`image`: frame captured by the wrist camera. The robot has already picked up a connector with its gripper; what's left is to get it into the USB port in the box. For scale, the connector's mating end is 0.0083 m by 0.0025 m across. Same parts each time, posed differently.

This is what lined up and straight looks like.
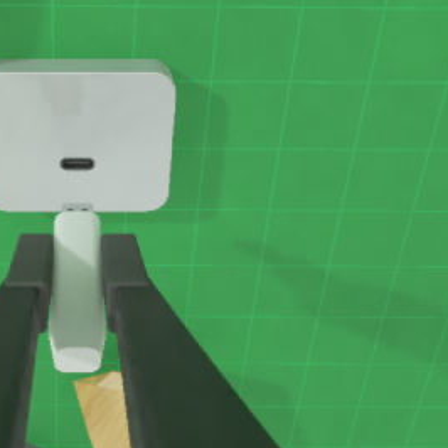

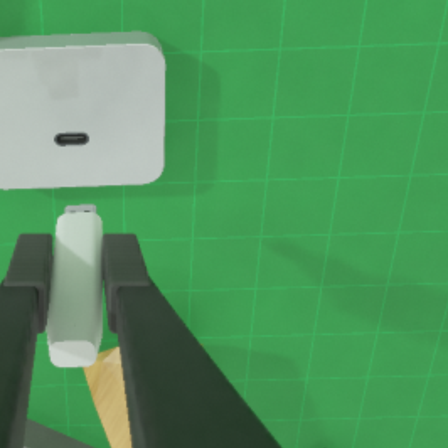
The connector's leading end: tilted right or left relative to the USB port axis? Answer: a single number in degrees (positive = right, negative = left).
2

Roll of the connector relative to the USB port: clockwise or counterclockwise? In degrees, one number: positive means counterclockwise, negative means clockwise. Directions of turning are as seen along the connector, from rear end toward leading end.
3

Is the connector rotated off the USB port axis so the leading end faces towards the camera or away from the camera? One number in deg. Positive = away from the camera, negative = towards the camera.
3

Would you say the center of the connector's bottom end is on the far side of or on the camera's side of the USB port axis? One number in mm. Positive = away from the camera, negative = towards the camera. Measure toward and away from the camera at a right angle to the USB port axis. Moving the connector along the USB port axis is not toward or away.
6

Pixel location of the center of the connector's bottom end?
(80, 208)

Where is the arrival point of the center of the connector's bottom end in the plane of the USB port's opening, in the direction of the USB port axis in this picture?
(80, 157)

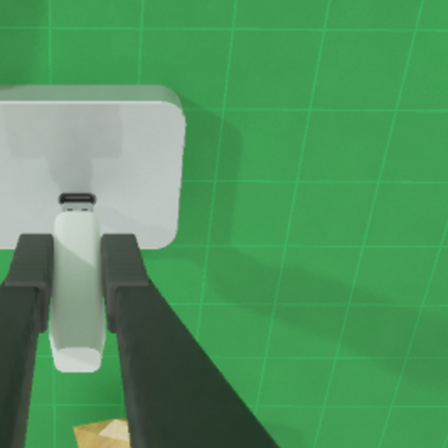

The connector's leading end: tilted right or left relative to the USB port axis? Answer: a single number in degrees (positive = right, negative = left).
0

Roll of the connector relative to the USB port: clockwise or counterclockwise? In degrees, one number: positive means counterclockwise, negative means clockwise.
0

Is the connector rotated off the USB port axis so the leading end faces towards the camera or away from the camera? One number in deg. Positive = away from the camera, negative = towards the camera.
0

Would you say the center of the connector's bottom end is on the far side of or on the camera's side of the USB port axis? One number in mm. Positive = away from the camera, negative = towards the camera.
0

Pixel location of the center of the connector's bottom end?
(77, 206)

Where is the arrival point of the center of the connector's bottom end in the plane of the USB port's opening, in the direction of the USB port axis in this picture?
(77, 199)

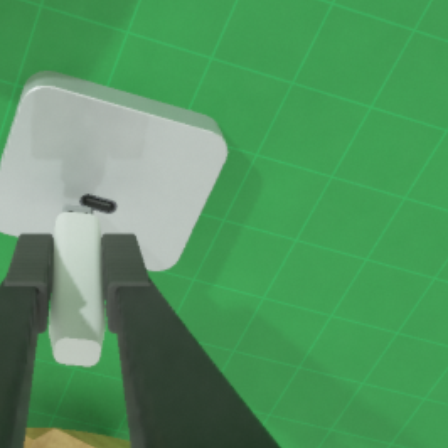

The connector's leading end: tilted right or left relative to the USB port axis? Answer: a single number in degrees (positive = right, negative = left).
0

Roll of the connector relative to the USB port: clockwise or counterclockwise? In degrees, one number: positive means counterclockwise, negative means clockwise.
11

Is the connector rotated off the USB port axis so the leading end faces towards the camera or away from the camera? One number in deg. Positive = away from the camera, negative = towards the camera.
2

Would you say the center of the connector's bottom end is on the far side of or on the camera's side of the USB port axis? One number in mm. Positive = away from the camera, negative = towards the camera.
0

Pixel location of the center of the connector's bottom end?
(77, 209)

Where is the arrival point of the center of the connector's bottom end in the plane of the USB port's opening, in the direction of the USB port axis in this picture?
(77, 203)

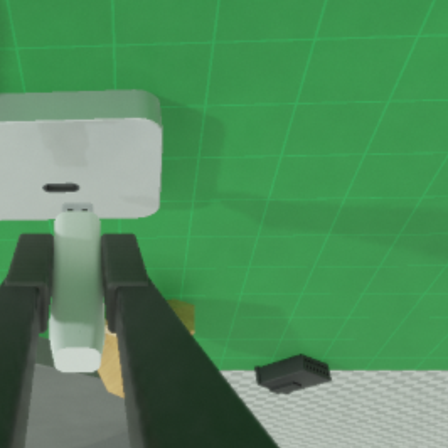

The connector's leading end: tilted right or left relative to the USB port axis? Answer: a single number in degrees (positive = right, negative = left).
-1

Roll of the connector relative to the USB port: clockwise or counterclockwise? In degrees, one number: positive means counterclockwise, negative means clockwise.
-4

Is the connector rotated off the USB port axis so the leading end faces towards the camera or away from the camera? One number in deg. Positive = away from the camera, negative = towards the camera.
22

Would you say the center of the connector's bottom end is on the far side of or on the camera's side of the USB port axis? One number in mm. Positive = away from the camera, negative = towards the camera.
-4

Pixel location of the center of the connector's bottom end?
(77, 206)

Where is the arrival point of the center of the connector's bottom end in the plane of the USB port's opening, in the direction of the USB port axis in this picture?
(78, 180)

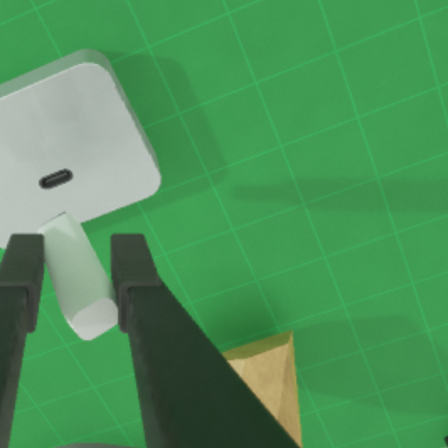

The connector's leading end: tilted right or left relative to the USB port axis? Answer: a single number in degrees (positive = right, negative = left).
-11

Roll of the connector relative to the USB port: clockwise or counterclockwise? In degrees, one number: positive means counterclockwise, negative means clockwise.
-1

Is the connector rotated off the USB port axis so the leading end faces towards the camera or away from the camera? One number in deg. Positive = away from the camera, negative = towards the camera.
17

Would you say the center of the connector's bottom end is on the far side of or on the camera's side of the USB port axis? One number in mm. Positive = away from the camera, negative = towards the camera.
3

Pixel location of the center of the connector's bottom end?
(54, 221)

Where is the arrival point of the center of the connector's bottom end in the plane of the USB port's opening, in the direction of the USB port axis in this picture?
(56, 189)

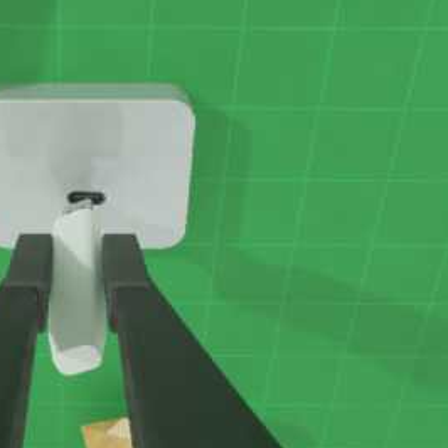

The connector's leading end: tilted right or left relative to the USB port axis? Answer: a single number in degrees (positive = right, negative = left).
0

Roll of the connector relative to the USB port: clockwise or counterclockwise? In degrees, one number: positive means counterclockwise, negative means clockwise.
24

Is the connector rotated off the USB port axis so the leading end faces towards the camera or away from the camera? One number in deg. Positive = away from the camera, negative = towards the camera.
0

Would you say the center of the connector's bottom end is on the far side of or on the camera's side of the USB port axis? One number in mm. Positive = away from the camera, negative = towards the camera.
0

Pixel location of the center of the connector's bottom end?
(77, 206)

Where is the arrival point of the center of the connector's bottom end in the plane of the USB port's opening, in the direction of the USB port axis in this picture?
(77, 199)

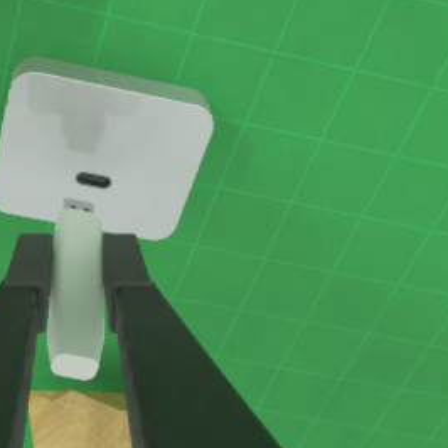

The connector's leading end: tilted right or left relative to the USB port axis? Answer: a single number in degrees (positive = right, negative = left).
1

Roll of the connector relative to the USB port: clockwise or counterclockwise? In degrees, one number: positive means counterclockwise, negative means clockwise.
-2

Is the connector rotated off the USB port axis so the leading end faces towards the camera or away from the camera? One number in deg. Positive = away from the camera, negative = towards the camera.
-2

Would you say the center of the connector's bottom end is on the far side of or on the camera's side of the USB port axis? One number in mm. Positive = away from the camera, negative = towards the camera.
-1

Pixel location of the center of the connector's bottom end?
(78, 203)

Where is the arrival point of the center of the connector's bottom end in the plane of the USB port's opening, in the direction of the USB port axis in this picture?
(79, 178)
